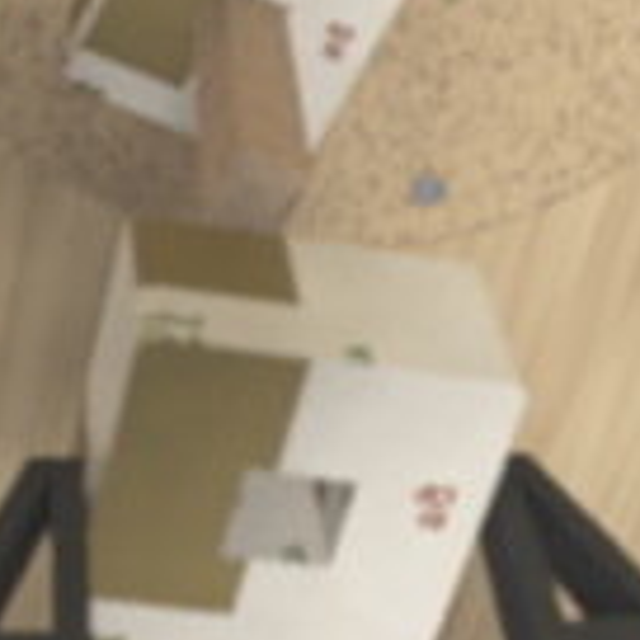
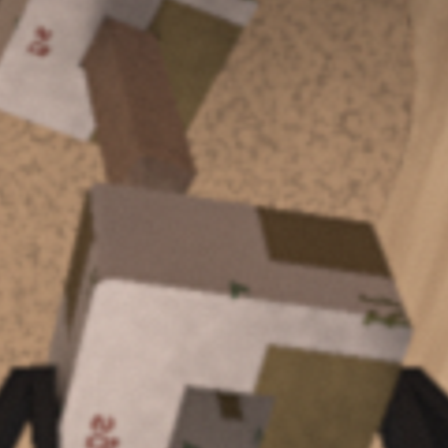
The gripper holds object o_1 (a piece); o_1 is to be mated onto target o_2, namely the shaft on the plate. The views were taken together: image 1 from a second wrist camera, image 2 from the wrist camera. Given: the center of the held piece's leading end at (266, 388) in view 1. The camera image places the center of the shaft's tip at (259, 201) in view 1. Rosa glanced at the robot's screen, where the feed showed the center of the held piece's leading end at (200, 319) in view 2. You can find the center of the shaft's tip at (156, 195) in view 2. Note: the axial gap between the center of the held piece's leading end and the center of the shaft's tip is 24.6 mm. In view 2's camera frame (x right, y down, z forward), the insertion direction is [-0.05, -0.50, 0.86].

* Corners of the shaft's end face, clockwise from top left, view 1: (248, 170), (294, 190), (270, 230), (224, 211)
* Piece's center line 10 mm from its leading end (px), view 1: (281, 472)
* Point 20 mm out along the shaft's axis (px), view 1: (273, 336)
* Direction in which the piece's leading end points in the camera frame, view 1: [0.00, -0.50, 0.87]
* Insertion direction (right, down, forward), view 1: [0.05, -0.50, 0.86]
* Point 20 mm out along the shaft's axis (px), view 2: (184, 305)
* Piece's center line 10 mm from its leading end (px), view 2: (212, 387)
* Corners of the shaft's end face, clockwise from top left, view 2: (146, 172), (183, 185), (165, 218), (128, 205)
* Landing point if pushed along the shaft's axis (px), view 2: (163, 182)
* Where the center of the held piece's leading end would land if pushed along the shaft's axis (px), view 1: (249, 217)

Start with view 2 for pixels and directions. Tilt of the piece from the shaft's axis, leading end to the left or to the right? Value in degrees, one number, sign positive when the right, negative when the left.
+3

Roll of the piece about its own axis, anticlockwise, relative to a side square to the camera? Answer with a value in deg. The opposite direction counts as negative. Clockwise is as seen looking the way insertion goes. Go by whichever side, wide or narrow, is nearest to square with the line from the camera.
-22

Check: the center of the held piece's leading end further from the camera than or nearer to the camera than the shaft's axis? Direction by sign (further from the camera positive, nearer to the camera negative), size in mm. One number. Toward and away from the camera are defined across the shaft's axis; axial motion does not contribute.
-1.4

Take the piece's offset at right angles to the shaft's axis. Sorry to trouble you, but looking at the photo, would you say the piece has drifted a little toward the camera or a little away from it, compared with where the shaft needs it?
toward

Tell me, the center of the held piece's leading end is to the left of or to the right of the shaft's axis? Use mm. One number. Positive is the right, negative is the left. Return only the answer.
+1.1

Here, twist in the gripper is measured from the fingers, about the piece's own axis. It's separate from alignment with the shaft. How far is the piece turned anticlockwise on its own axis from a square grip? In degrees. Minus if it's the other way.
-10

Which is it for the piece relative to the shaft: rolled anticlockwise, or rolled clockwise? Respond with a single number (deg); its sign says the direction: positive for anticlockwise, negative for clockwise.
+14

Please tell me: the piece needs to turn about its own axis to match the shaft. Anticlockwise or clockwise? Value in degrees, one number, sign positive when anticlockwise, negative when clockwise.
-14

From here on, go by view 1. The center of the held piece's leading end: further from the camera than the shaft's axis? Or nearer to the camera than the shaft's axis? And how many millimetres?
Further, 1.5 mm

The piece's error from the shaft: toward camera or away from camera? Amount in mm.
Away from camera, 1.5 mm.
